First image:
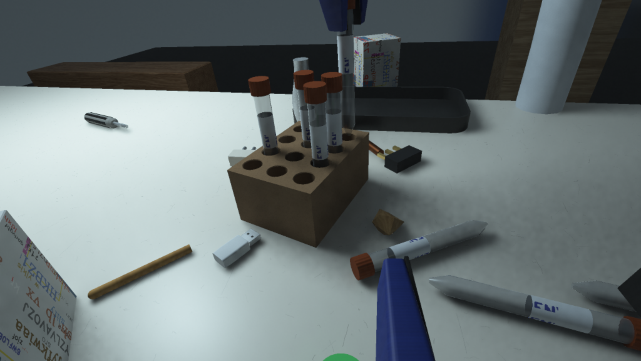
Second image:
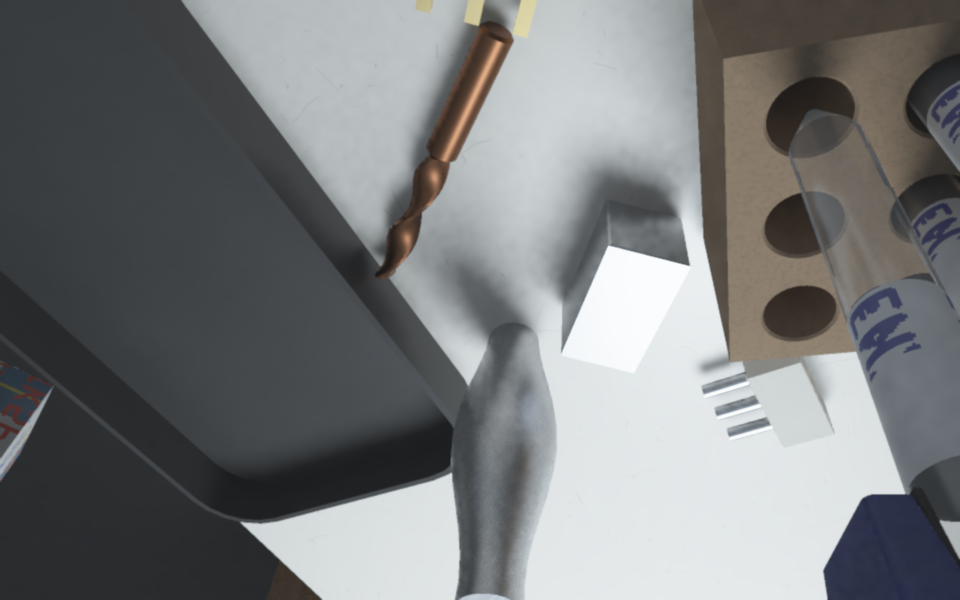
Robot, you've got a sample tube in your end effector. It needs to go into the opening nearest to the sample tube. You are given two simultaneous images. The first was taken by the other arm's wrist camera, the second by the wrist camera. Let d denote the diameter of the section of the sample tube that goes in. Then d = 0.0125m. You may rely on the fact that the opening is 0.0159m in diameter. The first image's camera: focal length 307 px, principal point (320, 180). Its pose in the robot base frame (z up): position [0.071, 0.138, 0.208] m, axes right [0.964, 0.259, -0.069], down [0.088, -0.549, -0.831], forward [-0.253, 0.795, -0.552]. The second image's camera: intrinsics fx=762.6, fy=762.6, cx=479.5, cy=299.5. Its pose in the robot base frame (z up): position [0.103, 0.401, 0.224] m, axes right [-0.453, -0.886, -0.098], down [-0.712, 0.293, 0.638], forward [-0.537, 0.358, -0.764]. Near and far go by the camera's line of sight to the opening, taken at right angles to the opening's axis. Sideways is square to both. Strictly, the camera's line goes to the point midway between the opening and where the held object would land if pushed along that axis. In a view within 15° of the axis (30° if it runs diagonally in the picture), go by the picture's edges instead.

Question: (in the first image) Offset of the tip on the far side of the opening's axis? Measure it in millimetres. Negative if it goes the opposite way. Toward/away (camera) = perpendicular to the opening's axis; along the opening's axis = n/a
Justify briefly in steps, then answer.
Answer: The first image: tip at (348, 135), opening at (347, 136)
The second image: tip at (813, 116), opening at (810, 118)
Let g be the gap along the axis, d the offset away from the first image's camera, and s the offset to the right in the first image
s ≈ 1.0 mm
In the first image it looks 1.3 mm out along the axis: 0.9 g + 0.43 d = 1.3
In the second image it looks 0.6 mm across the axis (right is positive): -1.0 d - 0.03 s = 0.6
Solving: g = 1.7 mm, d = -0.6 mm
Answer: -0.6
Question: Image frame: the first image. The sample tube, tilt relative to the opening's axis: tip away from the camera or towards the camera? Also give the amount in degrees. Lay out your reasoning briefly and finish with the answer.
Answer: If it were straight, the sample tube would be seen about 65° from end-on
It's seen about 67° from end-on
Its tail end leans 67 - 65 = 2° away from the camera, so its tip points towards the camera
Answer: Towards, 2°
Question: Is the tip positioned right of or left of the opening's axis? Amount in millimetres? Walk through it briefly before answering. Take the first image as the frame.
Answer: Tip at (348, 135), opening at (347, 136)
Gap along the axis ≈ 1.7 mm
Pushed straight in, it lands at (348, 136)
Its miss has a component of 1.1 px right
Scale that way ≈ 1.11 px/mm
Offset = 1.1 / 1.11 = 1.0 mm
Answer: Right, 1.0 mm
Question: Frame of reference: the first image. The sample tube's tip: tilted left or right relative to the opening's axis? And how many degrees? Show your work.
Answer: Tip at (348, 135)
50 mm back along its center line: (346, 78)
If it were straight, that would be at (347, 78)
The difference has a component of 0.7 px left
At about 1.24 px/mm, that's 0.7 / 1.24 = 0.6 mm
Its tail end leans asin(0.6 / 50) = 1° that way, so its tip points right
Answer: Right, 1°
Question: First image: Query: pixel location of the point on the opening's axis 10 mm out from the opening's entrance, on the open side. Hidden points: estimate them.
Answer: (347, 126)
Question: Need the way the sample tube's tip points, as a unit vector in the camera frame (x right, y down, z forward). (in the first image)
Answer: [0.08, 0.85, 0.52]
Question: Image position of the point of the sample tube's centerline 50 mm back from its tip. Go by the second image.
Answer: (888, 291)
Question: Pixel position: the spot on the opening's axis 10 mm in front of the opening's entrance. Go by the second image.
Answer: (823, 143)
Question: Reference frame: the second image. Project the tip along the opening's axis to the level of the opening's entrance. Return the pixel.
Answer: (811, 112)
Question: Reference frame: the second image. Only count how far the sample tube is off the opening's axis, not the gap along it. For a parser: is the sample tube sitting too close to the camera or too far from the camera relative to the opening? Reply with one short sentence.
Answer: It is too close to the camera.
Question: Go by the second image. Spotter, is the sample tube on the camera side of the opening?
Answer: Yes
